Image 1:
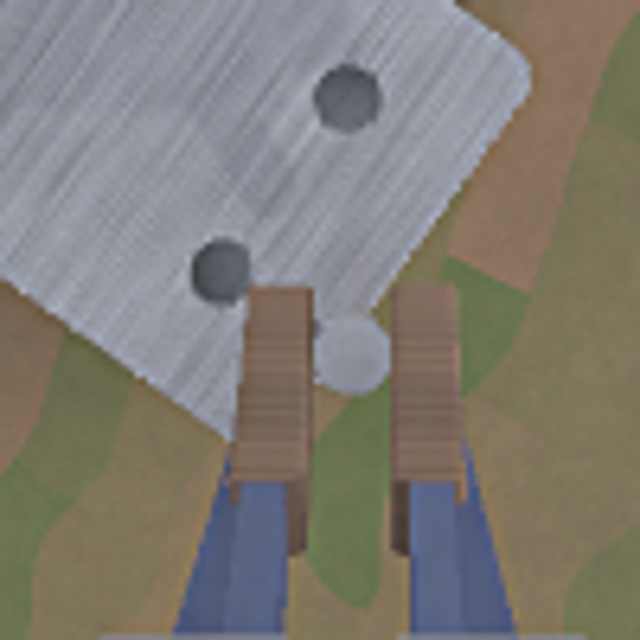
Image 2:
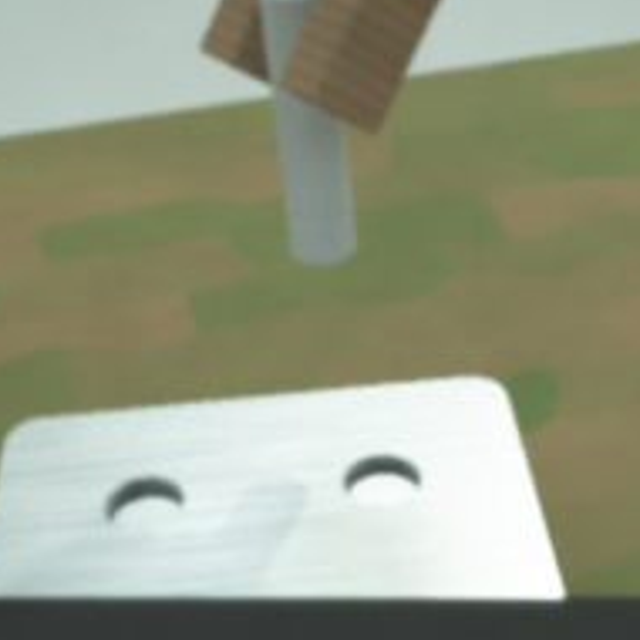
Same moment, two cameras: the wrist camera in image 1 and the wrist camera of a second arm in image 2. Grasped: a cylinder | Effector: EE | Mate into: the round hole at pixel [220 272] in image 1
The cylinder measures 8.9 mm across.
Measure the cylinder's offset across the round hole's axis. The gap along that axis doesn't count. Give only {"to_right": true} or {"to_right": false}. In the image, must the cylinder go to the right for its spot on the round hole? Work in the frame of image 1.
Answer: {"to_right": false}
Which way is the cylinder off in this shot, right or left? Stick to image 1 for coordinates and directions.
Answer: It's off to the right.
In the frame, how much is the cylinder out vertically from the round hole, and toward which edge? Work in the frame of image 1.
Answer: 8.7 mm, toward the bottom edge
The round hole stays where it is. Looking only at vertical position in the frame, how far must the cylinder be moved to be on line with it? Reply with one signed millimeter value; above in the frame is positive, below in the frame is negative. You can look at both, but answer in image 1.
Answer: +8.7 mm
